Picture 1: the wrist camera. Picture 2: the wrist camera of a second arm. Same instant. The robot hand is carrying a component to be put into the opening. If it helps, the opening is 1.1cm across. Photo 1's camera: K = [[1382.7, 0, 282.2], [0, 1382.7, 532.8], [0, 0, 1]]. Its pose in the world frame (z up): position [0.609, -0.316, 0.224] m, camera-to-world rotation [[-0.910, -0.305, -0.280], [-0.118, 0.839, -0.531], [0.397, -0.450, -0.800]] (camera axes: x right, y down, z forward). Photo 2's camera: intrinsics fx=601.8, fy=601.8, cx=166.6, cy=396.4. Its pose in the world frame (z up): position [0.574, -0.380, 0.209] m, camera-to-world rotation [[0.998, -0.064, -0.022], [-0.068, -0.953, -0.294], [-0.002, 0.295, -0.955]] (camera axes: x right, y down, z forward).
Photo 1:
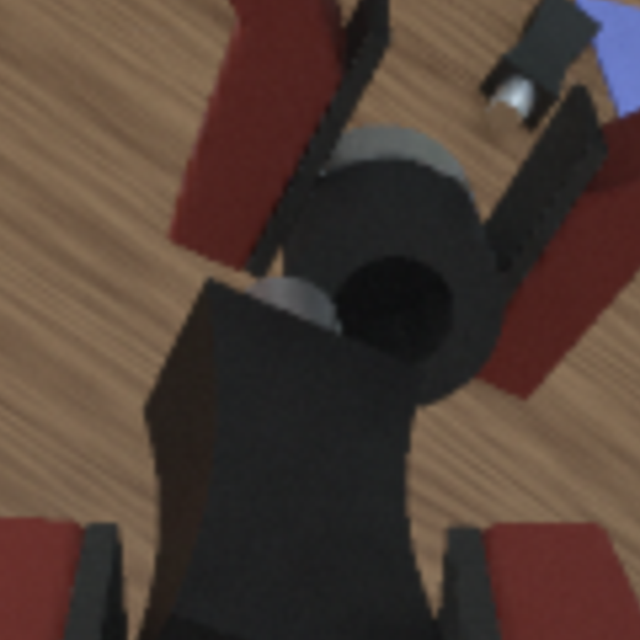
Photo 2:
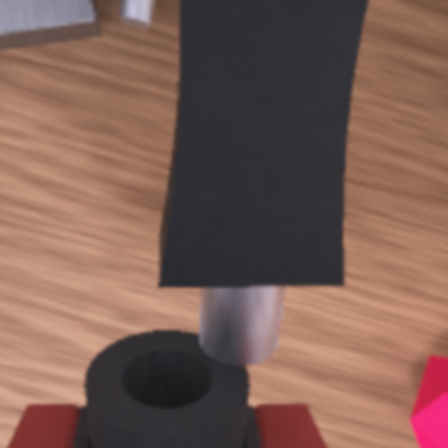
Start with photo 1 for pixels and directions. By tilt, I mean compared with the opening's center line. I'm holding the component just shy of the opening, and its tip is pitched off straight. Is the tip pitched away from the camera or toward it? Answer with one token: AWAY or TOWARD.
TOWARD
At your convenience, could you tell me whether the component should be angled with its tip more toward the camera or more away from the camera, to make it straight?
Away
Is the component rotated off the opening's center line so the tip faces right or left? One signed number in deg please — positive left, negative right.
0
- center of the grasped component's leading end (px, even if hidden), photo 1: [282, 324]
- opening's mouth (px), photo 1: [392, 314]
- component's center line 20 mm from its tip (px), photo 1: [282, 444]
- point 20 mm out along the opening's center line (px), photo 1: [409, 425]
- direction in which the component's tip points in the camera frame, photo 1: [0.00, -0.58, 0.82]
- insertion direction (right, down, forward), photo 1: [0.00, -0.56, 0.83]
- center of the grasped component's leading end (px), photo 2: [238, 343]
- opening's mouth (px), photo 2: [167, 377]
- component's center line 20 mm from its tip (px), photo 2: [251, 182]
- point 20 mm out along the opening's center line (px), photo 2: [167, 220]
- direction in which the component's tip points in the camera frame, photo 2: [0.01, 0.76, 0.65]
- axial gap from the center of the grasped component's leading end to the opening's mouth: 0.18 cm
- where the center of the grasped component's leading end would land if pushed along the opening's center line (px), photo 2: [237, 355]
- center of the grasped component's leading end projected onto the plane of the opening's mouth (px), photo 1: [282, 315]
